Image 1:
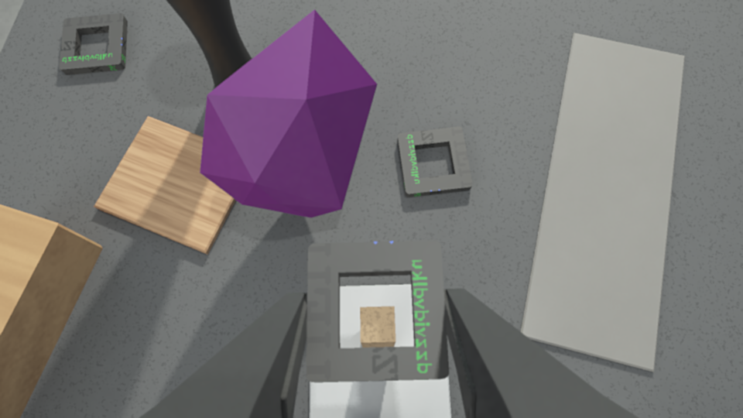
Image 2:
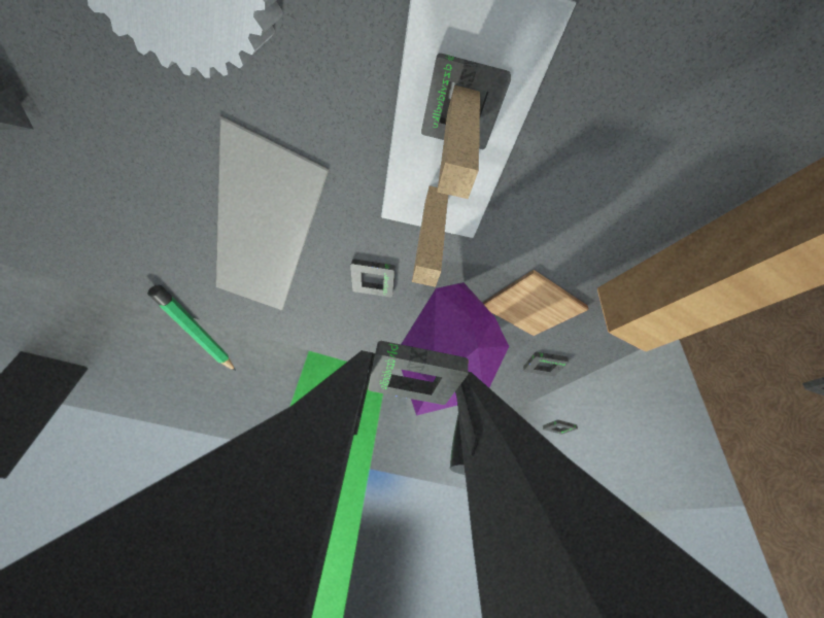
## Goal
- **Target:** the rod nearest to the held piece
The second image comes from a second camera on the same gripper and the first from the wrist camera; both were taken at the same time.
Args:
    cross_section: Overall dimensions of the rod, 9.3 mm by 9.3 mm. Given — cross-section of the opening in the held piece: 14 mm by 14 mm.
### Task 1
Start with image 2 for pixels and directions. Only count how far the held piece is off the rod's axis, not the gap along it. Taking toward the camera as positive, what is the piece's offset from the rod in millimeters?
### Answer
2.0 mm
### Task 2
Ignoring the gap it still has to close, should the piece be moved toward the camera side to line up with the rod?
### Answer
No
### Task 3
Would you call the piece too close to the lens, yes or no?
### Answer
Yes
